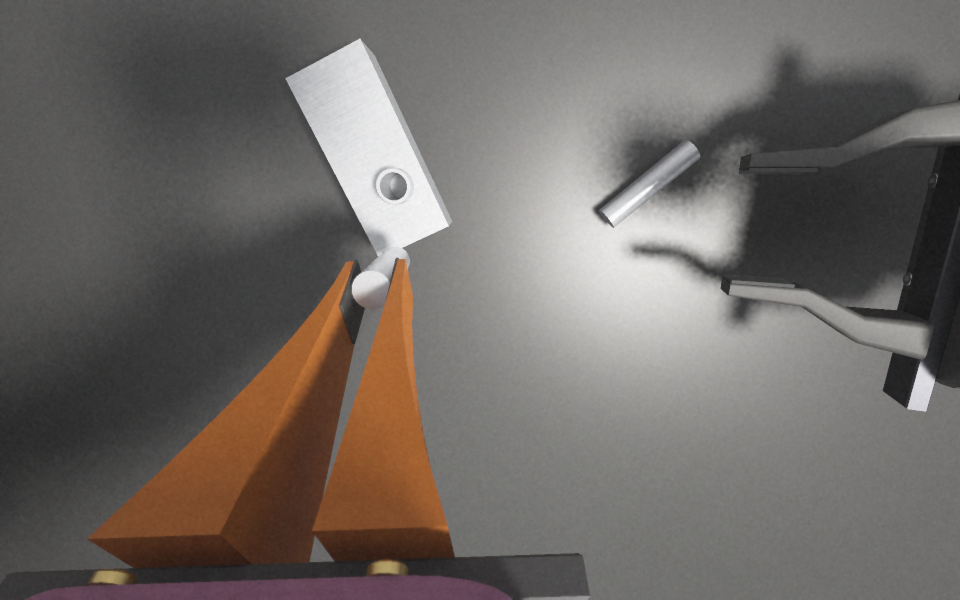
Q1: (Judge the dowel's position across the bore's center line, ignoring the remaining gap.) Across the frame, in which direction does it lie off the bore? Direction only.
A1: right
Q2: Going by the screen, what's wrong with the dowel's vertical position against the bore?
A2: It's low
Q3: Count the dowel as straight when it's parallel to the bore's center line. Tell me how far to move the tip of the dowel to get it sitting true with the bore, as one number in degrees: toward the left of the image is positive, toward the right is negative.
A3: -3°
